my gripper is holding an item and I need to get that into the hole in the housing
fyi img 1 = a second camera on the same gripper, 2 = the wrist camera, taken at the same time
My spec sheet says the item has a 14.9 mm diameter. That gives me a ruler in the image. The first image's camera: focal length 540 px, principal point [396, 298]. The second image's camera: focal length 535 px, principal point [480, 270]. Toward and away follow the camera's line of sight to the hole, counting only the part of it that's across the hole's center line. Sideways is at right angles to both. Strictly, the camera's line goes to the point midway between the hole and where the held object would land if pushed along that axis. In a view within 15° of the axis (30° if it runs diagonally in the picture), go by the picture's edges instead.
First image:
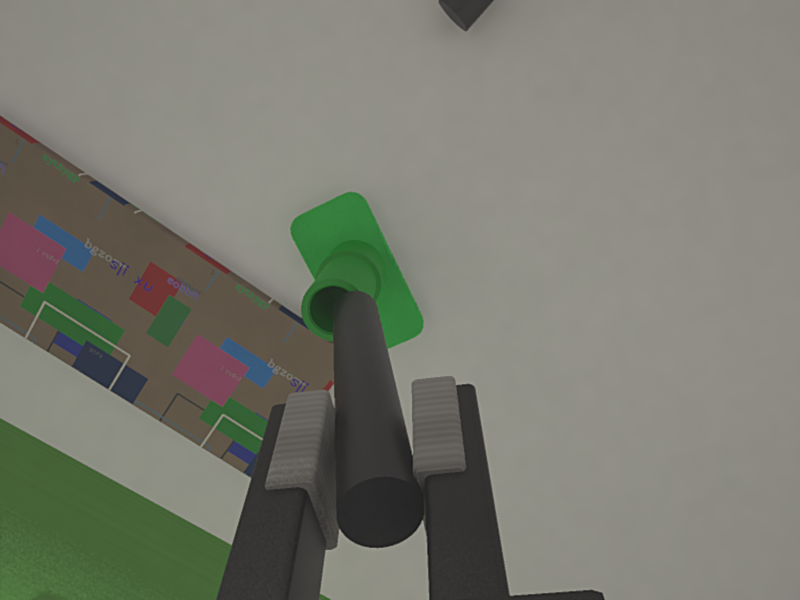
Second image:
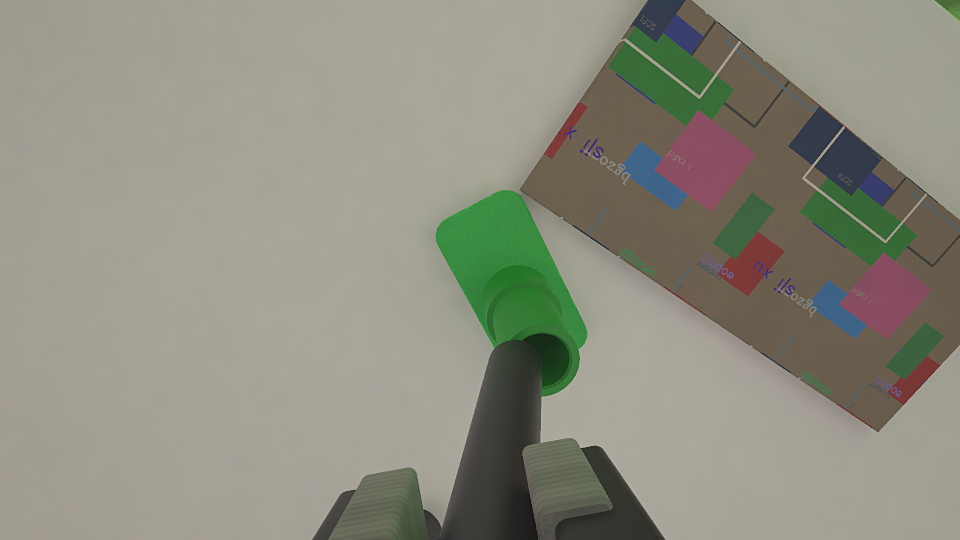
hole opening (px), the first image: [333, 310]
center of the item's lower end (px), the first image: [355, 312]
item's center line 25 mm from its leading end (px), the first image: [359, 344]
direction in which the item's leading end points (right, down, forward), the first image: [-0.12, -0.34, 0.93]
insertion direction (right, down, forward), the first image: [0.05, -0.29, 0.96]
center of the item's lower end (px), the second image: [515, 365]
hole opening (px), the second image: [540, 361]
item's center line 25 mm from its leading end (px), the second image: [508, 407]
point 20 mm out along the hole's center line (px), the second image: [554, 396]
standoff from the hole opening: 0.1 cm
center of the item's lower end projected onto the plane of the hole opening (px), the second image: [514, 363]
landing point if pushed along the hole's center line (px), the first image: [356, 310]
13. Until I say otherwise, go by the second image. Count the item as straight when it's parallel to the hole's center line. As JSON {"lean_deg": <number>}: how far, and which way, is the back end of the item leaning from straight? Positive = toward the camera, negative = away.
{"lean_deg": 6}
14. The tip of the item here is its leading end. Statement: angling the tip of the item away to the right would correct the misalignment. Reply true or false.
false
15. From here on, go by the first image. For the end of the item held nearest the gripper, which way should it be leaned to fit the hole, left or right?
left
